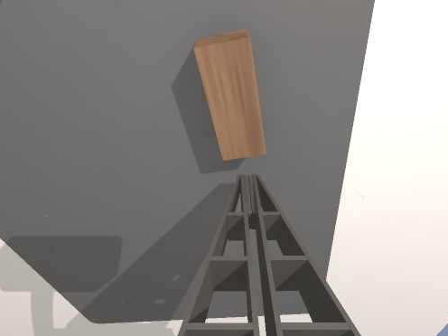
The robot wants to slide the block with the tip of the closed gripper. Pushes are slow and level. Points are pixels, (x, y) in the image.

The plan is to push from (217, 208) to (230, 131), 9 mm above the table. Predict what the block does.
It slides along with almost no turn.

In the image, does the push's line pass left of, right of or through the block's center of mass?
Through it

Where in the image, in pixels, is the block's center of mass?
(234, 100)

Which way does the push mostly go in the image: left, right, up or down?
up
